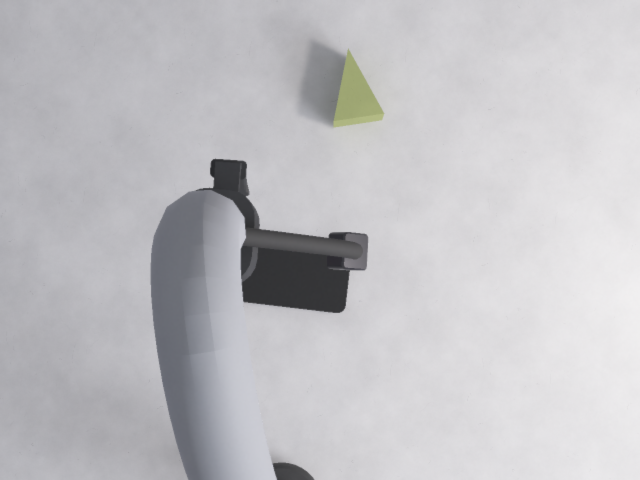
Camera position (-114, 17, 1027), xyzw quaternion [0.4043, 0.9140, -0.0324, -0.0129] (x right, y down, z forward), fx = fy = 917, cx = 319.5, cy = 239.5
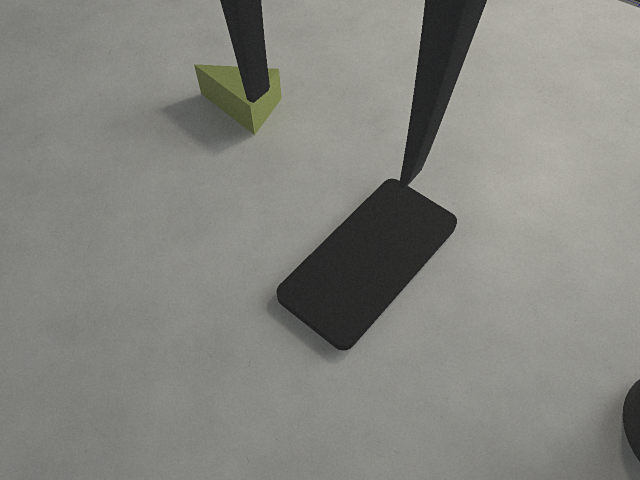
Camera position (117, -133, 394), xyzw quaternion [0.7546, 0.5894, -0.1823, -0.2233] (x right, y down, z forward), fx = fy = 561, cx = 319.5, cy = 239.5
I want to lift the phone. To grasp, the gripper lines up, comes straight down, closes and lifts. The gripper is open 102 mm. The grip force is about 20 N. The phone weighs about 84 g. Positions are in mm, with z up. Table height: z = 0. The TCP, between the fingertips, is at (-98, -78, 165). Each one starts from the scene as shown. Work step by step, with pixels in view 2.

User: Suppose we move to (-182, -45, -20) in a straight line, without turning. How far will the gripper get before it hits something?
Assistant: Path of the gripper's tip: (330, 134) to (341, 206)
Height above the table: 165 mm to -20 mm
After 174 mm, a finger hits the phone at (394, 223).
Answer: About 174 mm

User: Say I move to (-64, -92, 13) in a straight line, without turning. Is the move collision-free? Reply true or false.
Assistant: Path of the gripper's tip: (330, 134) to (322, 314)
Height above the table: 165 mm to 13 mm
Nothing is in the way.
Answer: true

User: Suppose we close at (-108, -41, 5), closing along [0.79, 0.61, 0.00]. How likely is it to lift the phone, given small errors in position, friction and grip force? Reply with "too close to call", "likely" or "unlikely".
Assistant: Open fingertips: (321, 225) and (422, 291)
Their height above the table: 5 mm
Way in: clear.
The fingers overlap it by 4 mm from their tips.
Width at the pads: 74 mm
Once gripped, the pads press on it head-on.
Weight: about 84 g
Center of mass: (369, 257), 0 mm horizontally from the middle of where it's gripped
The pads can hold that.
Answer: likely

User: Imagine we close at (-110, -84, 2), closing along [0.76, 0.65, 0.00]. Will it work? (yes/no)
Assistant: Open fingertips: (268, 237) and (371, 300)
Their height above the table: 2 mm
Way in: a finger hits the phone at (377, 290).
Answer: no

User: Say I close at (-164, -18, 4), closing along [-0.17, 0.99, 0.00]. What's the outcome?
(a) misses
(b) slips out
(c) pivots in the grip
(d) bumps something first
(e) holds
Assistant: Open fingertips: (323, 218) and (427, 180)
Their height above the table: 4 mm
Way in: clear.
The fingers overlap it by 5 mm from their tips.
They meet a corner or a slope.
That's too steep for friction to hold.
Answer: b

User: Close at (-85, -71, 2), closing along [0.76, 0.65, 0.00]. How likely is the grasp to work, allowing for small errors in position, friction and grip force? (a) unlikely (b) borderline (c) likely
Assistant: Open fingertips: (290, 259) and (396, 324)
Their height above the table: 2 mm
Way in: clear.
The fingers overlap it by 7 mm from their tips.
Width at the pads: 74 mm
Once gripped, the pads press on it about 5° from head-on.
Weight: about 84 g
Center of mass: (369, 257), 38 mm horizontally from the middle of where it's gripped
The pads can hold that.
Answer: c

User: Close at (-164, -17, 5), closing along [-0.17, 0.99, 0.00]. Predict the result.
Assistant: Open fingertips: (324, 217) and (428, 179)
Their height above the table: 5 mm
Way in: clear.
The fingers overlap it by 4 mm from their tips.
They meet a corner or a slope.
That's too steep for friction to hold.
Answer: It slips out as the fingers close.

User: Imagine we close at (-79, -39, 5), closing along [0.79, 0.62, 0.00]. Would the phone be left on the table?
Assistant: Open fingertips: (331, 253) and (438, 323)
Their height above the table: 5 mm
Way in: a finger hits the phone at (325, 256).
Answer: Yes
